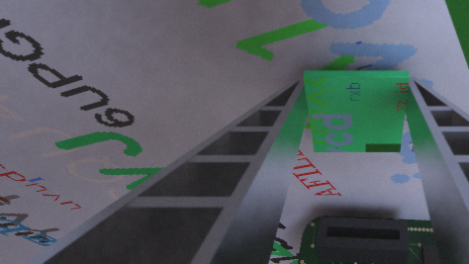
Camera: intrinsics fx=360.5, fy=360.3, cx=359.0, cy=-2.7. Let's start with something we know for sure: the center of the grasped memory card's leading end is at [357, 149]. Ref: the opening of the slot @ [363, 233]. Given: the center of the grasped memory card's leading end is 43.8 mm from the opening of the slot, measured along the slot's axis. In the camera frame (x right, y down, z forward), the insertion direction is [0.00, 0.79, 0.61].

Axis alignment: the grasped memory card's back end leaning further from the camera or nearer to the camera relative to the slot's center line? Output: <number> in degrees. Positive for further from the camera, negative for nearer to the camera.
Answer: 0.0
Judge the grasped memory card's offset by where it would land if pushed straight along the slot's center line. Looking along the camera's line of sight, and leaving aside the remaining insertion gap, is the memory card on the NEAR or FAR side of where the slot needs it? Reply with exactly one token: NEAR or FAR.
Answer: FAR
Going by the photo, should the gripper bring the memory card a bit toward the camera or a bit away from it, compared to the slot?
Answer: A bit toward the camera, 5.5 mm.
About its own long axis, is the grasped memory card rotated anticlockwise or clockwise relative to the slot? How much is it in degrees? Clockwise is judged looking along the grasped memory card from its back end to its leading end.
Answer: Anticlockwise, 2.4°
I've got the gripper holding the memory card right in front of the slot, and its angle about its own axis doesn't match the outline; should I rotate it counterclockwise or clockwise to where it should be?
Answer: Rotate it 2.4° clockwise.
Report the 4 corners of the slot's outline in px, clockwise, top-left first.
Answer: [327, 226], [399, 229], [399, 239], [326, 236]
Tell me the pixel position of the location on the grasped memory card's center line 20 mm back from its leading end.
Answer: [356, 105]
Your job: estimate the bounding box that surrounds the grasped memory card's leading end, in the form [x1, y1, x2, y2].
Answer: [314, 145, 400, 152]
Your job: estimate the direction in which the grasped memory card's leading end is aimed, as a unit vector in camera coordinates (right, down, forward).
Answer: [0.00, 0.79, 0.61]
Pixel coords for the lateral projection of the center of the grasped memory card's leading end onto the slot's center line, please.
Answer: [364, 168]
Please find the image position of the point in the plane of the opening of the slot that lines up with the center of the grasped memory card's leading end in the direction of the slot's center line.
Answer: [357, 215]
